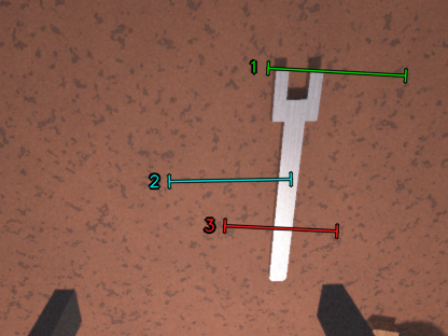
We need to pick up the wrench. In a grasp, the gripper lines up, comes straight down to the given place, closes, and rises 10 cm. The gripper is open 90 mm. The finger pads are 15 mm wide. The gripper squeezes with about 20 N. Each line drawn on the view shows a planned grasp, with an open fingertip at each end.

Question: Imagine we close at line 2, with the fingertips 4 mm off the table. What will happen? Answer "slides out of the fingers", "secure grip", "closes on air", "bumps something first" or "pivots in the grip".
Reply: bumps something first
